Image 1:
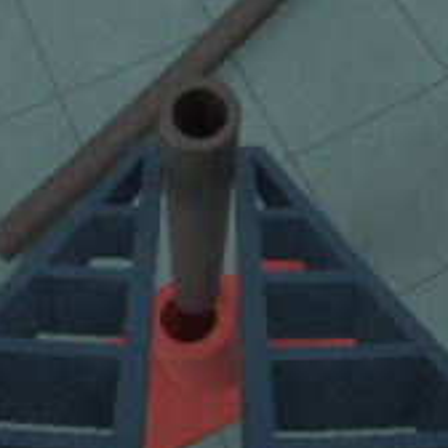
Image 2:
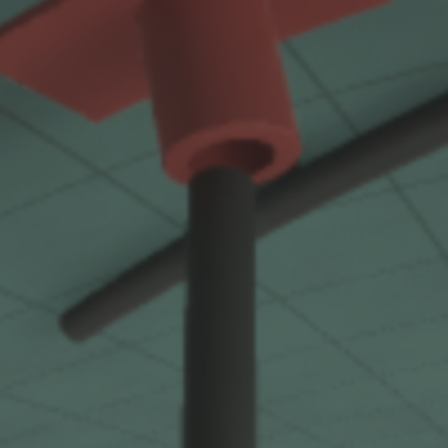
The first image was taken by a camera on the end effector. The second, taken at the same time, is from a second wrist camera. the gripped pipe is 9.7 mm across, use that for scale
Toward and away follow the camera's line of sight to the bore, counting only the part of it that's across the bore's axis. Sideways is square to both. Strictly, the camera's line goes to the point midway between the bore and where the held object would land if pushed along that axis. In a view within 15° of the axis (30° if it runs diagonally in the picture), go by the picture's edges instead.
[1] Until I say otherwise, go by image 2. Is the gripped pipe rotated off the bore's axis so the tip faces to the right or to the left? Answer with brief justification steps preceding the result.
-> Tip at (221, 186)
30 mm back along its center line: (220, 352)
If it were straight, that would be at (255, 366)
The difference has a component of 31.4 px to the left
At about 7.36 px/mm, that's 31.4 / 7.36 = 4.3 mm
Its rear end leans asin(4.3 / 30) = 8° that way, so its tip points to the right
=> Right
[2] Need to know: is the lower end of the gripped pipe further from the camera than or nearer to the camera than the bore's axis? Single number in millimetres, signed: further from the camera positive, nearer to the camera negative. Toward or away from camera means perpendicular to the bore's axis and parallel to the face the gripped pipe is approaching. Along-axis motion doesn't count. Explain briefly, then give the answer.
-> Image 2: tip at (221, 186), bore at (232, 159)
Image 1: tip at (196, 292), bore at (188, 317)
Let g be the gap along the axis, d the offset away from image 2's camera, and s the offset to the right in image 2
s ≈ -2.3 mm
In image 2 it looks 3.8 mm out along the axis: 0.87 g + 0.49 d = 3.8
In image 1 it looks 4.4 mm out along the axis: 0.37 g + 0.87 d + 0.33 s = 4.4
Solving: g = 1.4 mm, d = 5.4 mm
=> 5.4
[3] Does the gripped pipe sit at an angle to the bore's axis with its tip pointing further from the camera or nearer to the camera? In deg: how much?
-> Further, 12°
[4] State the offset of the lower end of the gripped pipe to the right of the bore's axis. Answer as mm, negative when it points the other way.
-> -2.3
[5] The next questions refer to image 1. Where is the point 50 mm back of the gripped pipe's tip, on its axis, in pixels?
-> (197, 247)
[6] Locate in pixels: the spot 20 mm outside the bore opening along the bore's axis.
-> (172, 285)
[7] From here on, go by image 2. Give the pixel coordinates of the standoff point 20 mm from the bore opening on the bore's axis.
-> (256, 278)
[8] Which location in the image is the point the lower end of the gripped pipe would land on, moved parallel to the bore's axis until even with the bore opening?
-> (220, 178)
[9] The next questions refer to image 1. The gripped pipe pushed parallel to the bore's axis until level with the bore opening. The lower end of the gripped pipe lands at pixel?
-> (197, 294)
